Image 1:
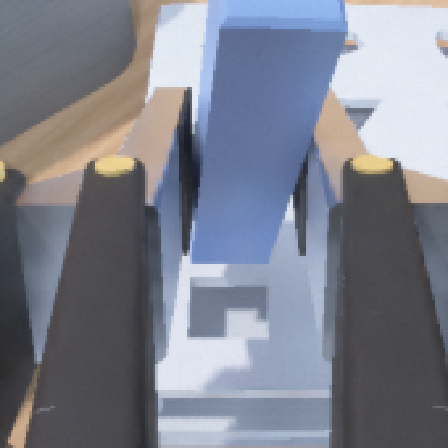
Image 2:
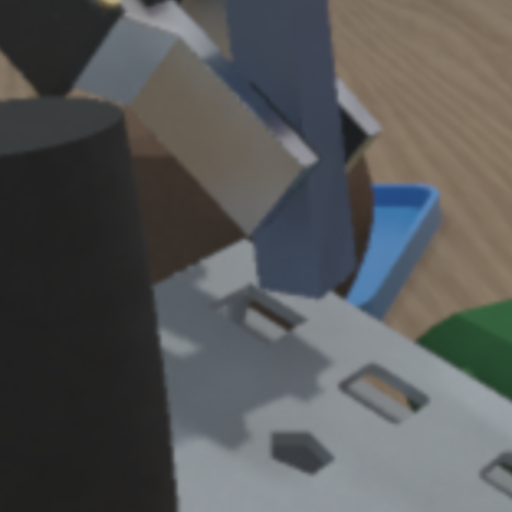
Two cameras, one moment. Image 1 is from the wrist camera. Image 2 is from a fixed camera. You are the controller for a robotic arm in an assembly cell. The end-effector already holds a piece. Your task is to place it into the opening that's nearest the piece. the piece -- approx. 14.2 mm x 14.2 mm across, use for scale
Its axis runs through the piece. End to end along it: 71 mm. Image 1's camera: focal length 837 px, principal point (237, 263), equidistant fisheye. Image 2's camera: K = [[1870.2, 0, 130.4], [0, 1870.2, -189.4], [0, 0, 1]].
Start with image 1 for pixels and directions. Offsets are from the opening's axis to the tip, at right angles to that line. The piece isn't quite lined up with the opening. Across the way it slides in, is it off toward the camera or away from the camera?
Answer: away

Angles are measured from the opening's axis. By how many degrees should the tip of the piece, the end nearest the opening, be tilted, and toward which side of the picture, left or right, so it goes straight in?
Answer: 5° to the right

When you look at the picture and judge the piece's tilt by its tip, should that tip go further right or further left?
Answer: The tip should go further right.

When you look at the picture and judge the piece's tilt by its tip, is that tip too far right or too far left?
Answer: The tip is too far left.

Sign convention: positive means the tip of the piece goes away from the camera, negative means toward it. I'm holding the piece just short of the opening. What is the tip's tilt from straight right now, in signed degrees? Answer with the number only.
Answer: 20

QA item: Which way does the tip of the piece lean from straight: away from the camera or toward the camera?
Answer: The tip leans 20° away from the camera.
